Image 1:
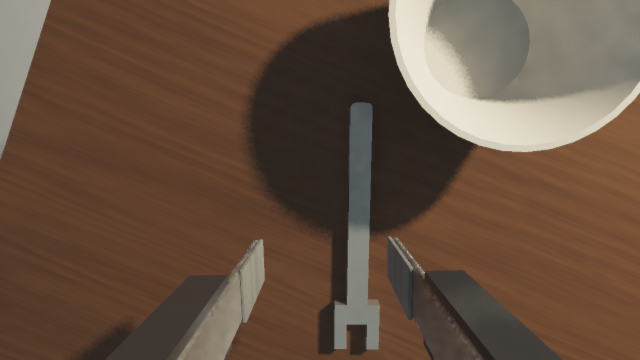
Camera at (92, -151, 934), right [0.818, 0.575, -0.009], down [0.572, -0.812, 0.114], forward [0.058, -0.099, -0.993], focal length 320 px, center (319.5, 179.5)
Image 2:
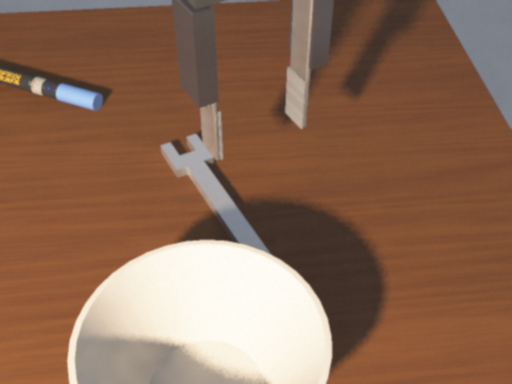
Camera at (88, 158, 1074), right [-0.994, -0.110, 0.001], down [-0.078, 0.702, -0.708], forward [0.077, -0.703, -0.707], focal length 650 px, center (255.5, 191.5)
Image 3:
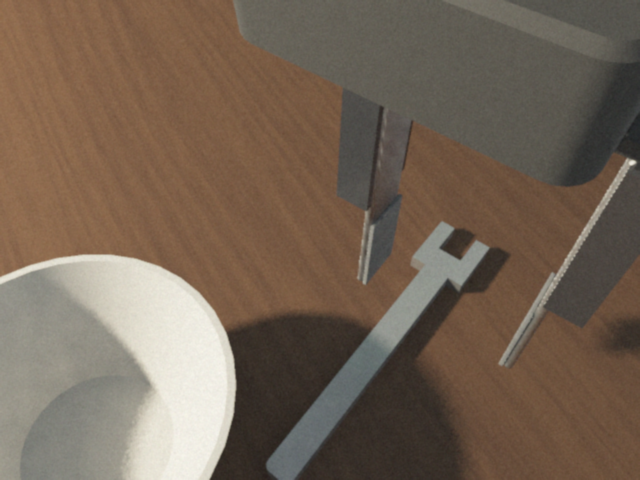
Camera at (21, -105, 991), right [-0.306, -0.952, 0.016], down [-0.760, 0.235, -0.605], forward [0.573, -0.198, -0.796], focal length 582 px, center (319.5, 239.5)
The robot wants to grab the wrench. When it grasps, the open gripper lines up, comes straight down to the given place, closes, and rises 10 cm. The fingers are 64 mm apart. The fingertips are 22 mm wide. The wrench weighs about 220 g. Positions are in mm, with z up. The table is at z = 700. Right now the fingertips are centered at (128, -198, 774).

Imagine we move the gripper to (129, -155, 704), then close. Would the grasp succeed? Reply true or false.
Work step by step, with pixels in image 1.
Open fingertips: (316, 178) and (405, 176)
Their height above the table: 4 mm
Way in: clear.
The fingers overlap it by 4 mm from their tips.
Width at the pads: 15 mm
Once gripped, the pads press on it head-on.
Weight: about 220 g
Center of mass: (358, 241), 48 mm horizontally from the middle of where it's gripped
The pads can hold that.
Answer: true

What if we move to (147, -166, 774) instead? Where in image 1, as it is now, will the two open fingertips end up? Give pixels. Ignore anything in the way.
(330, 230) and (456, 228)

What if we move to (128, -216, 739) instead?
(257, 262) and (359, 260)
